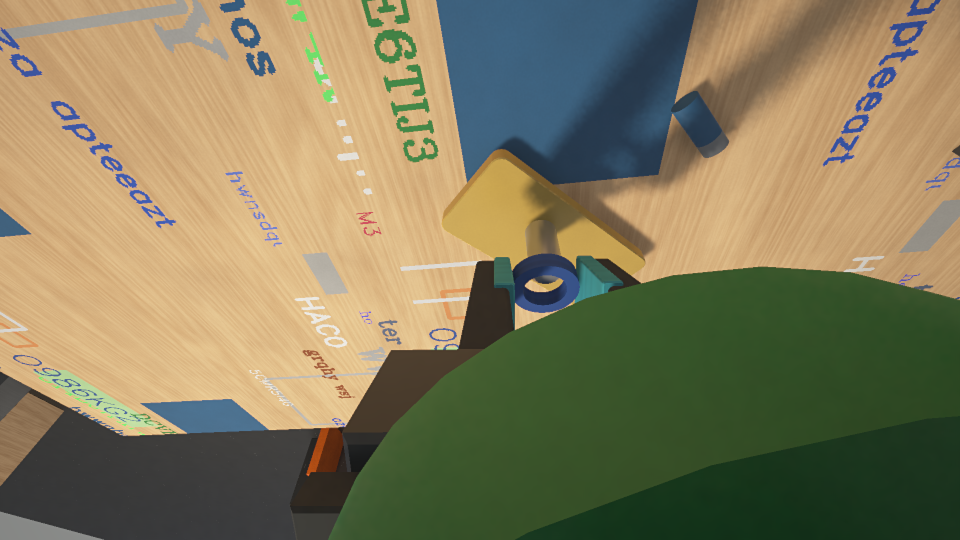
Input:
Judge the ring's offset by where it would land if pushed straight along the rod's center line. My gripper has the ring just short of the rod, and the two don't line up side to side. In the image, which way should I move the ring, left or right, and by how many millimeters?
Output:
Right, 1.8 mm
